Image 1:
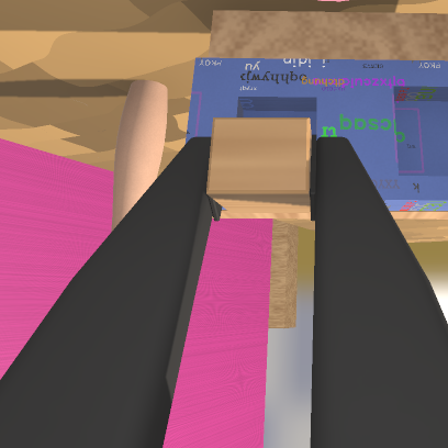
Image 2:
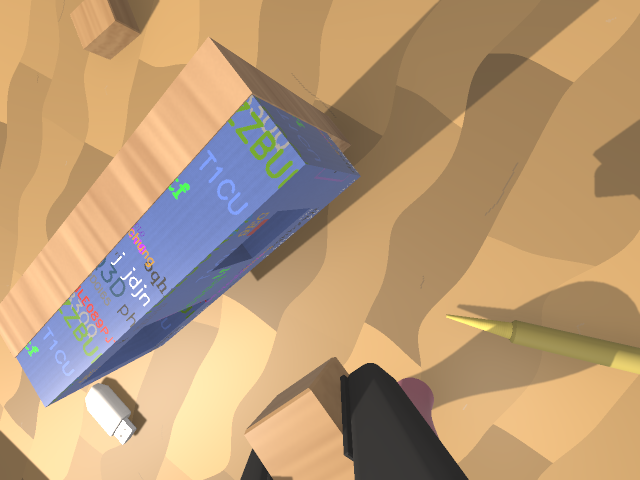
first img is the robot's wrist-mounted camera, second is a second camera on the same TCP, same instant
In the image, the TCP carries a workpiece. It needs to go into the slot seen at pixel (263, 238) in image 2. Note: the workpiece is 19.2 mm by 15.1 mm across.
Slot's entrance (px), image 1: (276, 128)
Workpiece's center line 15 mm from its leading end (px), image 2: (334, 454)
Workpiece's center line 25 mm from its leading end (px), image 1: (259, 154)
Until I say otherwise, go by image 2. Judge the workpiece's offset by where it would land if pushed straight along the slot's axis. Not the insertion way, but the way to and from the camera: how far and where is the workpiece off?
21 mm too close to the camera
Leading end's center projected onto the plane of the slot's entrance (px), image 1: (281, 208)
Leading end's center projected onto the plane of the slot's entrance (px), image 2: (198, 258)
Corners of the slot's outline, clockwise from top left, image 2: (210, 271), (277, 211), (310, 208), (252, 258)
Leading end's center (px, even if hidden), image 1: (273, 181)
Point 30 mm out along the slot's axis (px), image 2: (325, 323)
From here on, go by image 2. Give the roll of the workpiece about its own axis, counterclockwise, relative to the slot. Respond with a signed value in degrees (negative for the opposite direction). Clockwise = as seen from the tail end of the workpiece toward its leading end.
0
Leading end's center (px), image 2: (290, 391)
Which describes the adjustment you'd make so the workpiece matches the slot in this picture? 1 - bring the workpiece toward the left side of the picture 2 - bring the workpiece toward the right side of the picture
2
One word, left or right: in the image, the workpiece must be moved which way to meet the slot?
right
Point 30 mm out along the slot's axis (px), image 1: (268, 90)
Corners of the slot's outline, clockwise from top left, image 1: (238, 96), (316, 97), (316, 161), (233, 160)
